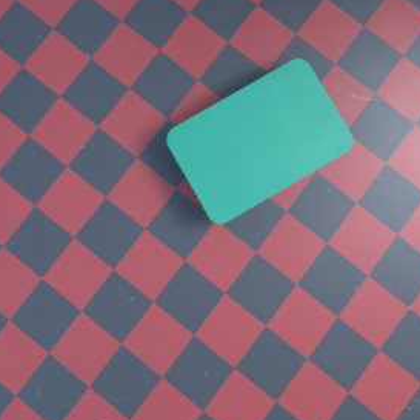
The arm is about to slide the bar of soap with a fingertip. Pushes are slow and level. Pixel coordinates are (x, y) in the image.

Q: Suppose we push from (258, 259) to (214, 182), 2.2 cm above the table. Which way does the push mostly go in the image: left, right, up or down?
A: up

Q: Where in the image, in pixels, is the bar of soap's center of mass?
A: (256, 141)

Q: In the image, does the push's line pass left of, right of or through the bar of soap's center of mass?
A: Left of it

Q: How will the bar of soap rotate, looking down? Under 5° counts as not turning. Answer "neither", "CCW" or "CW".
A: CW
